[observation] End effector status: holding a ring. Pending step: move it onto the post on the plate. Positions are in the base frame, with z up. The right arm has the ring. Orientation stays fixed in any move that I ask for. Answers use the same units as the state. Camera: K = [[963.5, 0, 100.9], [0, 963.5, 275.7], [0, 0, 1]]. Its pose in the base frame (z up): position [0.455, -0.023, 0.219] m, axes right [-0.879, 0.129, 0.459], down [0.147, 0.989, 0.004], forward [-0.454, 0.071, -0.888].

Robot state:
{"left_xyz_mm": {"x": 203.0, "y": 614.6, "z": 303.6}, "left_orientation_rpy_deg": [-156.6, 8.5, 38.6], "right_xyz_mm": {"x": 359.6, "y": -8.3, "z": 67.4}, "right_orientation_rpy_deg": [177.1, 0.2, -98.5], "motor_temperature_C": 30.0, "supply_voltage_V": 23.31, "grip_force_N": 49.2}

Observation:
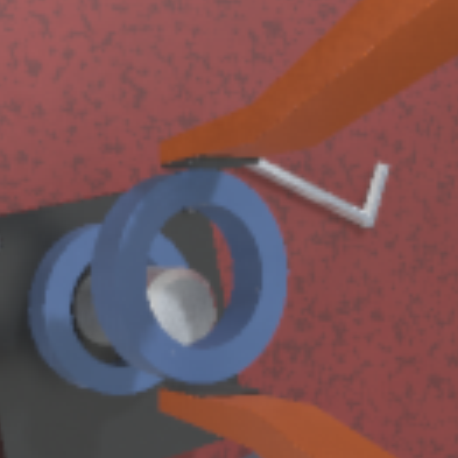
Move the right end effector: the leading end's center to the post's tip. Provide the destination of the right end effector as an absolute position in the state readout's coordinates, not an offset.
{"x": 353.6, "y": 0.1, "z": 58.6}
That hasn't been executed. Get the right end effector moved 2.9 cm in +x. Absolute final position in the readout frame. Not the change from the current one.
{"x": 388.6, "y": -8.3, "z": 67.4}
